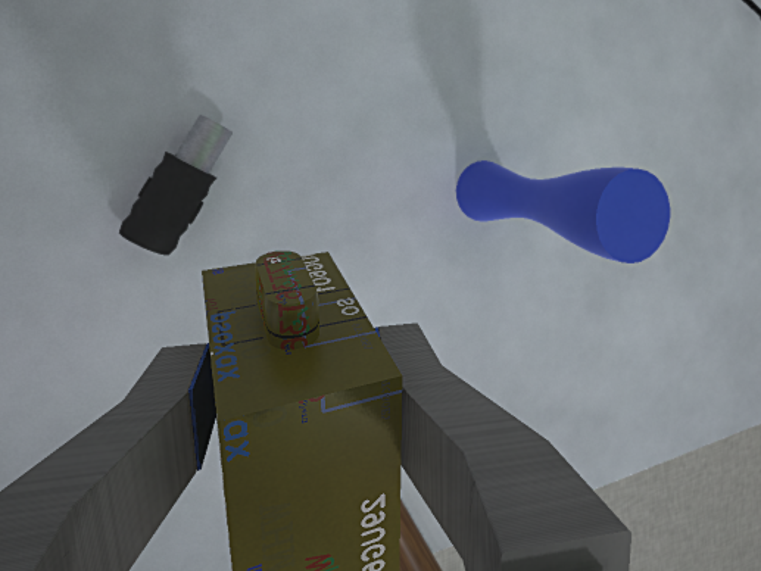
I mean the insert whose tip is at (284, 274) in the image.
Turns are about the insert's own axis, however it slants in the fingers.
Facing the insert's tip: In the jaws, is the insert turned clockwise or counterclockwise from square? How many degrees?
counterclockwise, 13°

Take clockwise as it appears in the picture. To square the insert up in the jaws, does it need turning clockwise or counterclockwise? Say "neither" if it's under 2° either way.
clockwise
